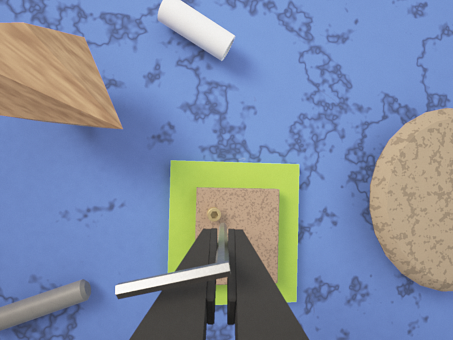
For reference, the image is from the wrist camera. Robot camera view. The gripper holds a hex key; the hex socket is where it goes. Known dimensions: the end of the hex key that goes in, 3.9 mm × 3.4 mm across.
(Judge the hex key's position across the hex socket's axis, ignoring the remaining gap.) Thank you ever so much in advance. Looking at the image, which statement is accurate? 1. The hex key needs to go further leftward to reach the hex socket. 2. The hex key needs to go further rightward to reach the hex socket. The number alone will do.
1
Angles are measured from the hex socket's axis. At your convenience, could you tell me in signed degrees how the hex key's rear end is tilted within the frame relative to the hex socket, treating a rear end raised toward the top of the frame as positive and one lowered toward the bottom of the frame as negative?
+2°
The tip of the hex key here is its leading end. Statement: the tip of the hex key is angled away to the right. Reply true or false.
true
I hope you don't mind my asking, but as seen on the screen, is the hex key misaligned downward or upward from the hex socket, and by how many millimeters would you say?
Downward, 4 mm
